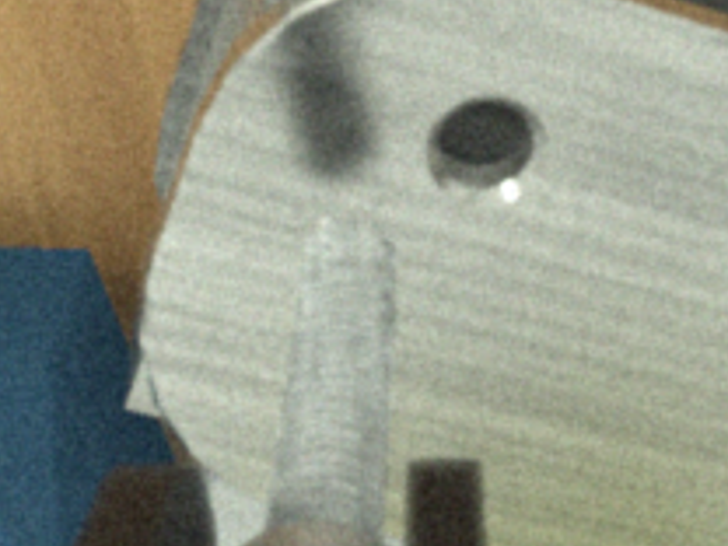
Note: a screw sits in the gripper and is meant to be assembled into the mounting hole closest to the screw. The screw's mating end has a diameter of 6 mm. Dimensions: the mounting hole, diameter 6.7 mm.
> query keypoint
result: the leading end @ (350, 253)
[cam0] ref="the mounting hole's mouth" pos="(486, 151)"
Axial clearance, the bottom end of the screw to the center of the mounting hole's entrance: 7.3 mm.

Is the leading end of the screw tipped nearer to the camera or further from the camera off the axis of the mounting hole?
further

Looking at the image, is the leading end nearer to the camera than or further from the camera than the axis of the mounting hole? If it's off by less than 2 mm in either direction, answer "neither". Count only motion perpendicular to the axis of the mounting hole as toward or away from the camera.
neither

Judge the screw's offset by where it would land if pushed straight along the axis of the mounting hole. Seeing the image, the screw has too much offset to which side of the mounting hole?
The left

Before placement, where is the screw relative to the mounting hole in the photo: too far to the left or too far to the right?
It's too far to the left.

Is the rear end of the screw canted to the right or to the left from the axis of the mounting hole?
left

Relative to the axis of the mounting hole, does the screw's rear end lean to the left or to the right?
left
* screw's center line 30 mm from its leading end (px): (324, 530)
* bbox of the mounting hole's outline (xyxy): [437, 107, 535, 194]
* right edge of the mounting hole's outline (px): (535, 142)
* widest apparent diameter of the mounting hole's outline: 99 px
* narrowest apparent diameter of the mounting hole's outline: 86 px
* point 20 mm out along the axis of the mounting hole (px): (529, 312)
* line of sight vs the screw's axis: 27°
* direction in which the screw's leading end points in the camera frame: [0.01, -0.45, 0.89]
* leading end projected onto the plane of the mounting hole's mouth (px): (344, 198)
